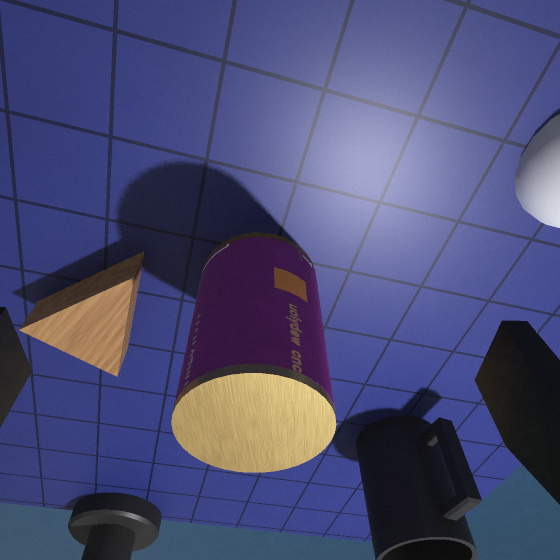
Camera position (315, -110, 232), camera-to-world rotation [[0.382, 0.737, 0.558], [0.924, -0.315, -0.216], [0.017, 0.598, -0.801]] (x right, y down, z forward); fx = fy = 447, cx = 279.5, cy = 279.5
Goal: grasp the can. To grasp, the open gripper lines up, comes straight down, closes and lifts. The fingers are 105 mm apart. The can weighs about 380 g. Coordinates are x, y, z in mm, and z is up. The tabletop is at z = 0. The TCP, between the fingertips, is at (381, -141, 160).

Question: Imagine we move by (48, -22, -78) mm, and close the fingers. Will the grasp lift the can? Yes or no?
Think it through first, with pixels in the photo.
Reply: Open fingertips: (139, 301) and (381, 307)
Their height above the table: 82 mm
Way in: clear.
Between the pads: nothing. They close 3 mm to the side of it.
Answer: No
